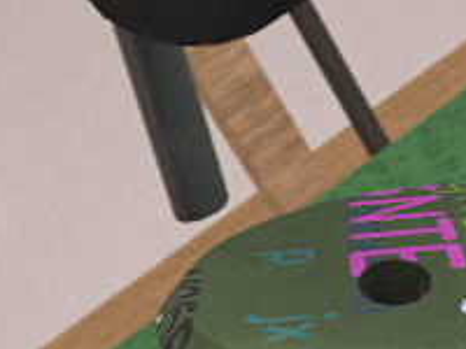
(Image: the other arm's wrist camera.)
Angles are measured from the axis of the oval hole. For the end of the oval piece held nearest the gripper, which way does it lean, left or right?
left
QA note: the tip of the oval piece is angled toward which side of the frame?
Right
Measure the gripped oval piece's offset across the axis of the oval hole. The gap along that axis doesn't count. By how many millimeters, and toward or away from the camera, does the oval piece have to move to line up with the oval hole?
17.2 mm toward the camera.
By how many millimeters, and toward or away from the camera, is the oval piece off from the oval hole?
17.2 mm away from the camera.
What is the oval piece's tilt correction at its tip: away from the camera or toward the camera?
The tip needs 3° away from the camera.
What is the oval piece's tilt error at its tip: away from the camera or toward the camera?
The tip is off by 3° toward the camera.
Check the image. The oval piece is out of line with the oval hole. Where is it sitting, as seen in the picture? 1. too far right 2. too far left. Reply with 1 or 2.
2
